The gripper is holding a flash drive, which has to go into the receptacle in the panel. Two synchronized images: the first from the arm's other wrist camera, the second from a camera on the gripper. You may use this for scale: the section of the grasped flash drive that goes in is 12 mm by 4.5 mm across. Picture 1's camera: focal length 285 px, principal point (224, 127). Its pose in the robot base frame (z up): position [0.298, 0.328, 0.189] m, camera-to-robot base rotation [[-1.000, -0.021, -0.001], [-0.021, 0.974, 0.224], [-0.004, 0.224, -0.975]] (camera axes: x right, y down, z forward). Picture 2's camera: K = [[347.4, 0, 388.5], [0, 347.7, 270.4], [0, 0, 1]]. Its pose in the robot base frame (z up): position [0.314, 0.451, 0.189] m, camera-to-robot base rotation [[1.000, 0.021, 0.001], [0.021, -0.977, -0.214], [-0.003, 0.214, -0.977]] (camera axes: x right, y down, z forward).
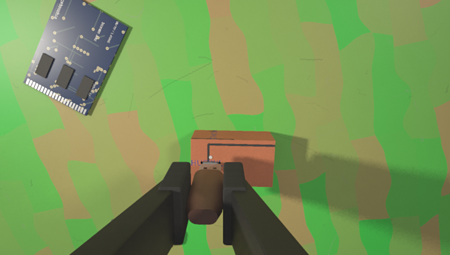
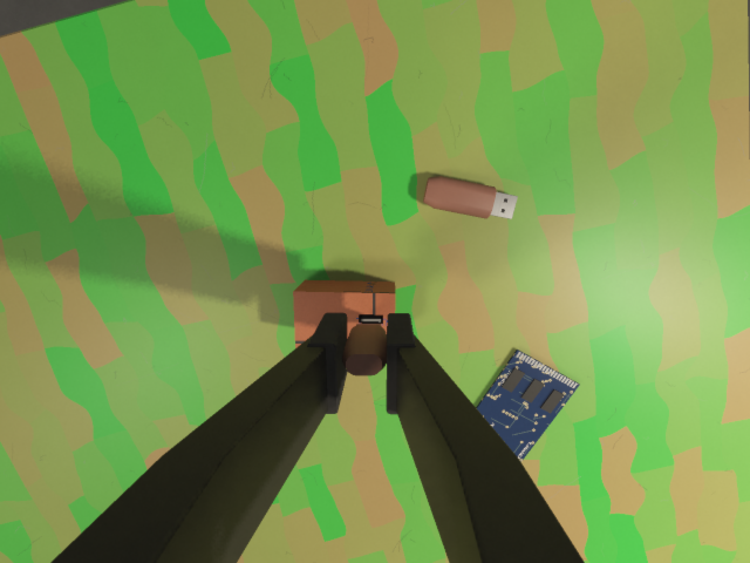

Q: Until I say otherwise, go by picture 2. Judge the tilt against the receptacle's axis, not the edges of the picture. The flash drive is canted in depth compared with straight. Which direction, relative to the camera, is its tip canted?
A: Away from the camera
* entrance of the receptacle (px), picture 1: (210, 165)
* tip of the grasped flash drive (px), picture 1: (210, 167)
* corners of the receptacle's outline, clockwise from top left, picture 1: (200, 161), (220, 161), (220, 169), (200, 168)
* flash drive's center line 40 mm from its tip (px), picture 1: (204, 207)
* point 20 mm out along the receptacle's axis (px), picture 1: (208, 178)
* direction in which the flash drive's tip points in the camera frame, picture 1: [0.03, -0.32, 0.95]
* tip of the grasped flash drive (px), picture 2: (369, 328)
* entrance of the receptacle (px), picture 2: (371, 319)
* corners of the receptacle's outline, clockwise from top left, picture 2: (358, 314), (383, 314), (383, 323), (358, 323)
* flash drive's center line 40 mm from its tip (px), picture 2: (364, 357)
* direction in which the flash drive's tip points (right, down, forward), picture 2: [-0.02, -0.11, 0.99]
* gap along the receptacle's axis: 7.7 mm
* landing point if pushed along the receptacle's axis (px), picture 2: (369, 322)
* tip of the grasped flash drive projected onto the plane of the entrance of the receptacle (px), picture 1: (211, 162)
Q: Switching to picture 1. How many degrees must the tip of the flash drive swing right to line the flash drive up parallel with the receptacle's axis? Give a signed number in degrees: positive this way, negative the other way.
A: 0
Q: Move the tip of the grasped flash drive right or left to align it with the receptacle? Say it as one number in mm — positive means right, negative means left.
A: -0.3
